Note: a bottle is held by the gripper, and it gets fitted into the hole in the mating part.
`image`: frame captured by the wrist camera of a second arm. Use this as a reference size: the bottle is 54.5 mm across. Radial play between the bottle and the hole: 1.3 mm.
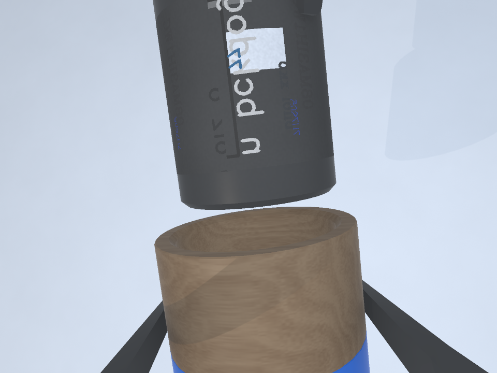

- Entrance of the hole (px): (254, 225)
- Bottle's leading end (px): (258, 195)
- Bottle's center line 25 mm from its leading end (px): (250, 124)
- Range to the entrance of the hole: 13.2 cm
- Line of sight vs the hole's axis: 78°
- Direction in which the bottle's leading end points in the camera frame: [0.12, 0.99, 0.11]
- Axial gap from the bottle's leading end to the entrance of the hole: 11.0 mm
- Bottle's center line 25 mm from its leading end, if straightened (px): (250, 124)
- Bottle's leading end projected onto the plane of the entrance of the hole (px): (261, 225)
